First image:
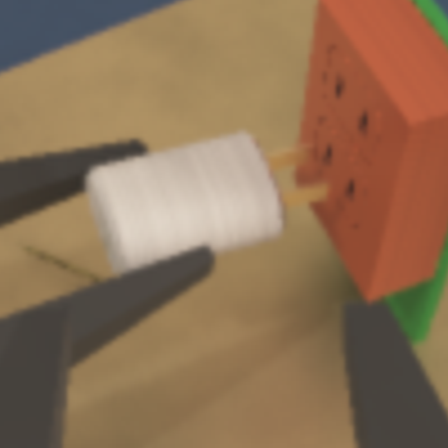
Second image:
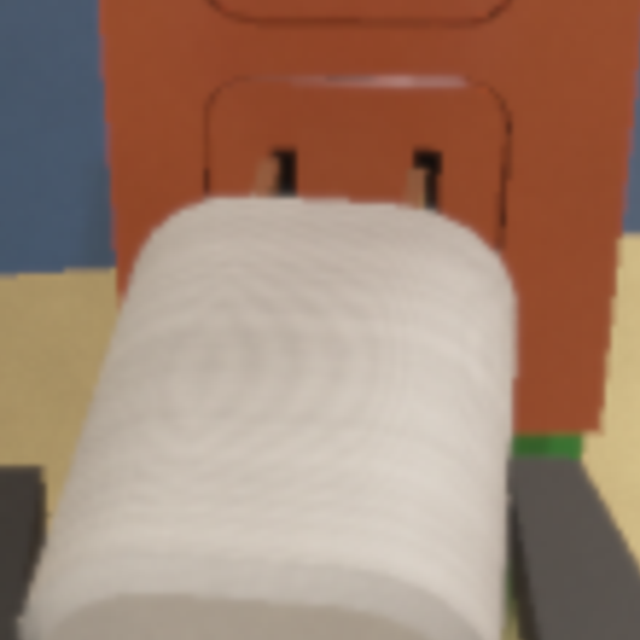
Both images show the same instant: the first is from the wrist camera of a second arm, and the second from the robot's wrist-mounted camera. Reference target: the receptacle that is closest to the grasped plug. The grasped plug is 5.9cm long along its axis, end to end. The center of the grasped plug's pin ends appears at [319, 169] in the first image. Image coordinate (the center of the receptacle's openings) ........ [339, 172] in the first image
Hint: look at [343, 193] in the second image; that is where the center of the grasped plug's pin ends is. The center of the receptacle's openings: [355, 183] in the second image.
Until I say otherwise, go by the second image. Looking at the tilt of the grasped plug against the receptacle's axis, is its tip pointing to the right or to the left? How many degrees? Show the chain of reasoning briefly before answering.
Tip at [343, 193]
50 mm back along its center line: [269, 597]
If it were straight, that would be at [328, 604]
The difference has a component of 59.4 px to the left
At about 15.16 px/mm, that's 59.4 / 15.16 = 3.9 mm
Its back end leans asin(3.9 / 50) = 4° that way, so its tip points to the right
=> right, 4°

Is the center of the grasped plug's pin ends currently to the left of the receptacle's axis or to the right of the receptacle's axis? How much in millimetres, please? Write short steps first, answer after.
Tip at [343, 193], receptacle at [355, 183]
Gap along the axis ≈ 5.7 mm
Pushed straight in, it lands at [344, 158]
Its miss has a component of 11.9 px to the left
Scale that way ≈ 11.25 px/mm
Offset = 11.9 / 11.25 = 1.1 mm
=> left, 1.1 mm

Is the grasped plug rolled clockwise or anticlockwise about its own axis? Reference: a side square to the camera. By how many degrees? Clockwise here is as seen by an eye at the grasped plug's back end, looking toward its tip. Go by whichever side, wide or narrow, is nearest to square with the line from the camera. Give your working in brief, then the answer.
Across its tip, its midline runs from [261, 188] to [425, 198]
Square to the camera, that would run from [262, 179] to [424, 208]
So it's rolled about 8° anticlockwise
=> anticlockwise, 8°

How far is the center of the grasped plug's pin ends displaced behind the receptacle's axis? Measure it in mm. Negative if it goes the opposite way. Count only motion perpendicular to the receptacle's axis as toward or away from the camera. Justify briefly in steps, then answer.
The second image: tip at [343, 193], receptacle at [355, 183]
The first image: tip at [319, 169], receptacle at [339, 172]
Let g be the gap along the axis, d the offset away from the second image's camera, and s the offset to the right in the second image
s ≈ -1.1 mm
In the second image it looks 0.9 mm out along the axis: 0.54 g + 0.84 d = 0.9
In the first image it looks 4.8 mm out along the axis: 0.93 g + 0.31 d - 0.2 s = 4.8
Solving: g = 5.8 mm, d = -2.7 mm
=> -2.7
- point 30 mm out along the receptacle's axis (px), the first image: [235, 206]
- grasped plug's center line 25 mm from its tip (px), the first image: [229, 192]
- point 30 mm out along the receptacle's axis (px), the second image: [350, 392]
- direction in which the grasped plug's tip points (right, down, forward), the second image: [0.11, -0.56, 0.82]
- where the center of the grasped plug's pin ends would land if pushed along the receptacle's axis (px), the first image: [338, 163]

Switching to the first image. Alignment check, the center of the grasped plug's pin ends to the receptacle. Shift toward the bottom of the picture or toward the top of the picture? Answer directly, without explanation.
down
